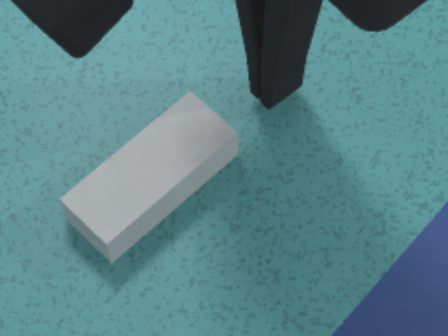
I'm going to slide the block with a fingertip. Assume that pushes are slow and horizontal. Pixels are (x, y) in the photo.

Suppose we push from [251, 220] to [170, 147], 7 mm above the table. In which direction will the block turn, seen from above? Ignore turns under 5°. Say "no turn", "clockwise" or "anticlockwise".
anticlockwise
